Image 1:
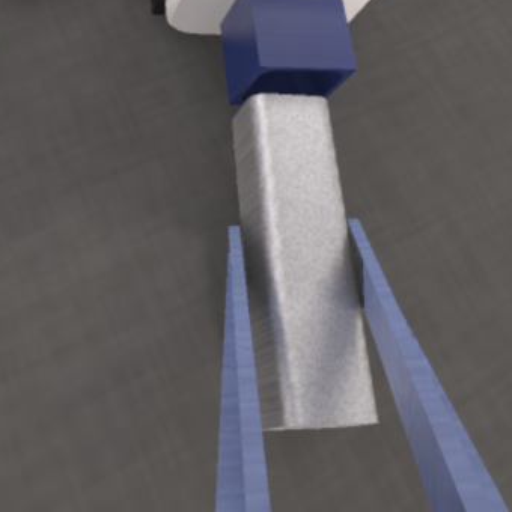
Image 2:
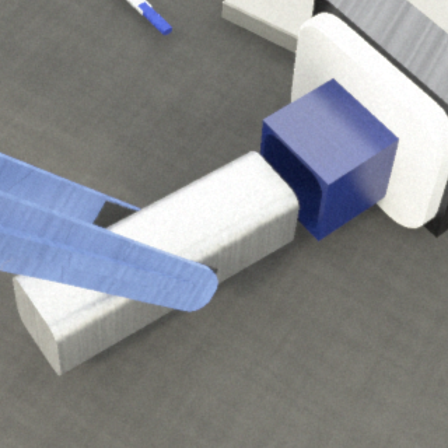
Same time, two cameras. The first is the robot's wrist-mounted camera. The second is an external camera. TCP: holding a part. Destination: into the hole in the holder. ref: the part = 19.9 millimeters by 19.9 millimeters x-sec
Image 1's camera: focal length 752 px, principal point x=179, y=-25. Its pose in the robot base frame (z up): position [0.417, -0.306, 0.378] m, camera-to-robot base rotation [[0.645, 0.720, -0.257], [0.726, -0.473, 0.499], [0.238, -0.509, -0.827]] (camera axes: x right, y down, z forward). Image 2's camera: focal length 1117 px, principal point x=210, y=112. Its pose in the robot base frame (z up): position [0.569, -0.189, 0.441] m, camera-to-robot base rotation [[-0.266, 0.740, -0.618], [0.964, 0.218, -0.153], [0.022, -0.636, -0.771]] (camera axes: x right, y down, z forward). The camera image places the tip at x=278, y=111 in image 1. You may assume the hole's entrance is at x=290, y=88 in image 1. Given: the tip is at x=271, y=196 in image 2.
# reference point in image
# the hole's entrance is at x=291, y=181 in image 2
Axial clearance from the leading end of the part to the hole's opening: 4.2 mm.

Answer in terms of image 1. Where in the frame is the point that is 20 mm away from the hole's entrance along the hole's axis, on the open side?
x=304, y=169

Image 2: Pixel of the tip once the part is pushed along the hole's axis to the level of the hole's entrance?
x=284, y=188

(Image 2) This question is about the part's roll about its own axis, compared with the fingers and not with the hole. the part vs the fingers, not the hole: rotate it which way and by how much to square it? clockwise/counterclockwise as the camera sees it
counterclockwise, 16.9°

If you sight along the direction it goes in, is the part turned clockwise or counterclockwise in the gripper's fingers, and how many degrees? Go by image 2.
Clockwise, 16.9 degrees

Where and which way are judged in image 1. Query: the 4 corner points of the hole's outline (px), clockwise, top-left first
x=264, y=69, x=349, y=71, x=314, y=104, x=235, y=103

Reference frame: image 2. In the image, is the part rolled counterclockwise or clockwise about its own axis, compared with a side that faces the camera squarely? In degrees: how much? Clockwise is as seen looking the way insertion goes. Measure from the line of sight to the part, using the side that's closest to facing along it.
29.1 degrees counterclockwise

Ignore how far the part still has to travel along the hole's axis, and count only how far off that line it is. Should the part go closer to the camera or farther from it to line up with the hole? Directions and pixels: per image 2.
Closer

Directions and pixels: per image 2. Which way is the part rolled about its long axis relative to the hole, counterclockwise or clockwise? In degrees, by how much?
0.8 degrees counterclockwise

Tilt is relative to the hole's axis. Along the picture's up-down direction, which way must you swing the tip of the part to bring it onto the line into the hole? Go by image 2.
Upward

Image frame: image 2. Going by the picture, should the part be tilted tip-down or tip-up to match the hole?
tip-up

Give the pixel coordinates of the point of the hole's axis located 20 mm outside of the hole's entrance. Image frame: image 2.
x=226, y=222

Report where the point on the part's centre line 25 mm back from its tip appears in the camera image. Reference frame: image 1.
x=291, y=215

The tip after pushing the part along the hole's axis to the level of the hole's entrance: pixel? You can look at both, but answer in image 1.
x=276, y=95

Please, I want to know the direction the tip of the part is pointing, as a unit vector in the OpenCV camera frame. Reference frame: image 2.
[0.82, -0.41, 0.40]

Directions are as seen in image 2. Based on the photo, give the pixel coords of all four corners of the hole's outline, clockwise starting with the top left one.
x=266, y=126, x=323, y=184, x=315, y=234, x=261, y=178

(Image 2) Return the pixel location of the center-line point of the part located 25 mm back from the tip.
x=188, y=242

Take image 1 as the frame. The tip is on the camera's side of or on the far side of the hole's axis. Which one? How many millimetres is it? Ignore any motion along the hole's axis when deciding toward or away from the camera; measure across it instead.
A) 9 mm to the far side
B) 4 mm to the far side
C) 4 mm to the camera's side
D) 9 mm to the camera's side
B

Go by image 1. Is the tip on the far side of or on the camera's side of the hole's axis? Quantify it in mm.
4 mm to the far side
